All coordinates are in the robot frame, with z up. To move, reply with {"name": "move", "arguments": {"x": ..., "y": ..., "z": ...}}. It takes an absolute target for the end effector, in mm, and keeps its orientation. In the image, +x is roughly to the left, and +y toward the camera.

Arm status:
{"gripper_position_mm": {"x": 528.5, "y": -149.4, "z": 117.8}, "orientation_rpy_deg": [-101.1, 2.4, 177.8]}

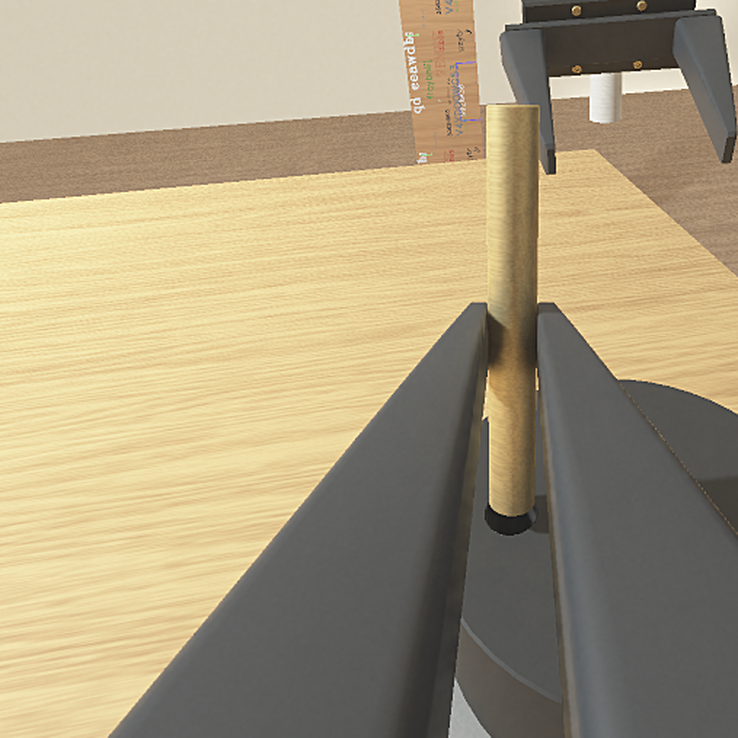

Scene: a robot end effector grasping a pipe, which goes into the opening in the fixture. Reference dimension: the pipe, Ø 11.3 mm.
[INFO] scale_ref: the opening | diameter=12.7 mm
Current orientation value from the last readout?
[-101.1, 2.4, 177.8]
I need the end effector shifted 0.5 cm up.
{"name": "move", "arguments": {"x": 528.5, "y": -149.4, "z": 122.8}}
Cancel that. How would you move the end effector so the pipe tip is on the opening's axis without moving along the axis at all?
{"name": "move", "arguments": {"x": 529.0, "y": -149.7, "z": 117.8}}
